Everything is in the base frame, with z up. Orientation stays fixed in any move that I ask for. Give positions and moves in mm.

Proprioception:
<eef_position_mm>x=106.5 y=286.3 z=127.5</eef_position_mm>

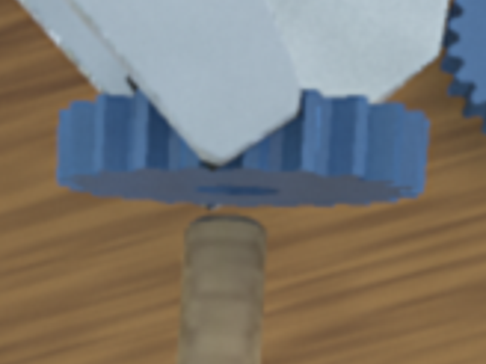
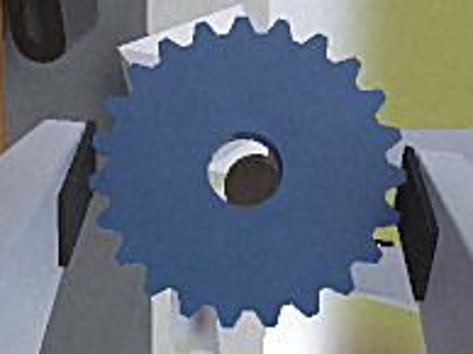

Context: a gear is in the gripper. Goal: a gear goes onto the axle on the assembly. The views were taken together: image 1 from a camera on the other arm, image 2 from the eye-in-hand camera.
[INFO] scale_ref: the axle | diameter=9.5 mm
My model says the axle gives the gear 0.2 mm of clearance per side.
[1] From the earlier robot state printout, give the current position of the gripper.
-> x=106.5 y=286.3 z=127.5
